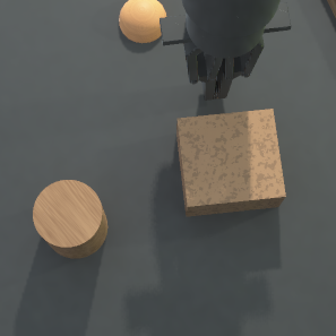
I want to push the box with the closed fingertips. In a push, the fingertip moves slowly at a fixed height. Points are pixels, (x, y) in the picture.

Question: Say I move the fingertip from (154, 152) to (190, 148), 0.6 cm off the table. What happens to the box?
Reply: It slides, and turns clockwise by about 10° (seen from above).
